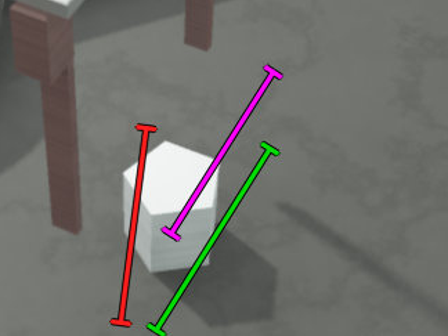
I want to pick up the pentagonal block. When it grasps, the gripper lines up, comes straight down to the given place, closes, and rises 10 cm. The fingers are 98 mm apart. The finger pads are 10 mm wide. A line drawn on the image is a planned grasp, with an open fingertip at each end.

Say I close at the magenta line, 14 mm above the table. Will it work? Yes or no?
No
